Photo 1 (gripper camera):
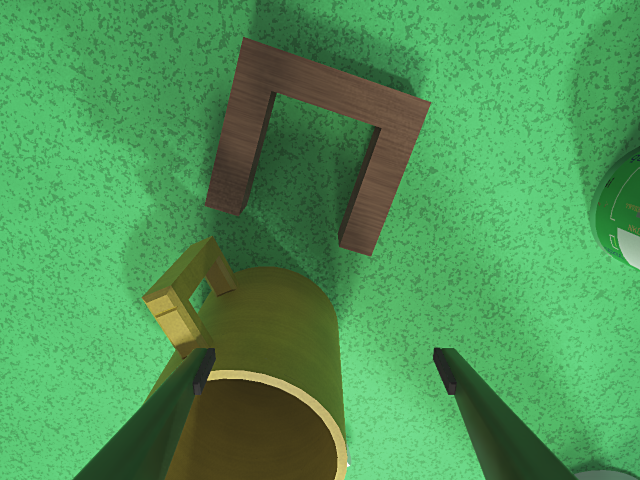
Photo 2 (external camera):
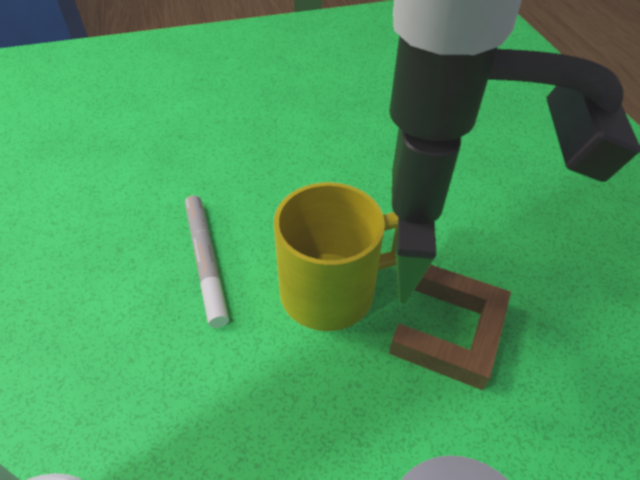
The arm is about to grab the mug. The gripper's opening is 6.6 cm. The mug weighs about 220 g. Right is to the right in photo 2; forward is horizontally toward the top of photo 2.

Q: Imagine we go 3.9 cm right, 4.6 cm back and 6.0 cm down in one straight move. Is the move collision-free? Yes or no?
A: Yes
